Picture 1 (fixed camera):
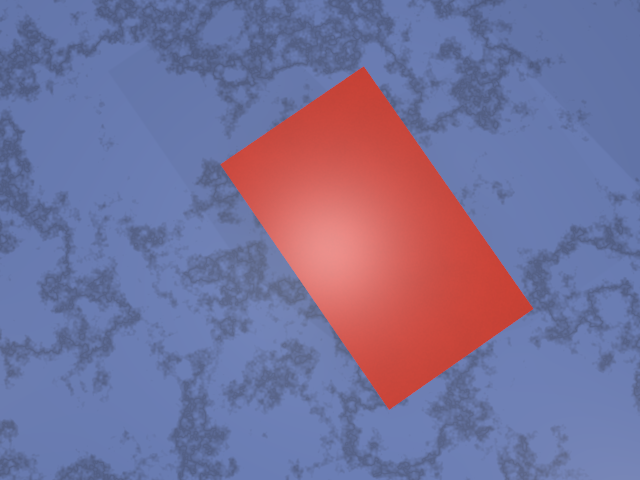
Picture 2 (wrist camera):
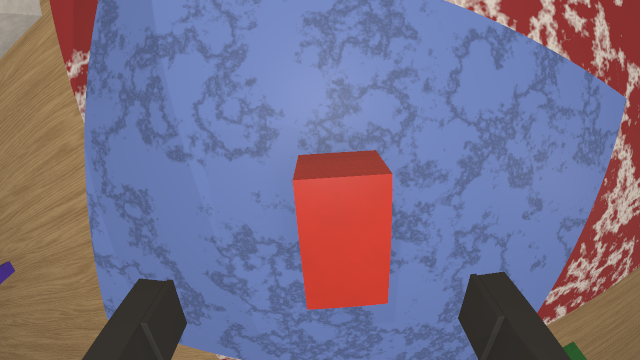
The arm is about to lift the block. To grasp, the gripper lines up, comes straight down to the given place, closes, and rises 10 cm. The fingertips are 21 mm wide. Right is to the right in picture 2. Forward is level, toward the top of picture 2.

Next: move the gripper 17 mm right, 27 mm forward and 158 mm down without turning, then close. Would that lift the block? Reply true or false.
false

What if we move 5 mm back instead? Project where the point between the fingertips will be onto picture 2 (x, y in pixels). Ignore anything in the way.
(322, 317)

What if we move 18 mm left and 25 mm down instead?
(276, 266)
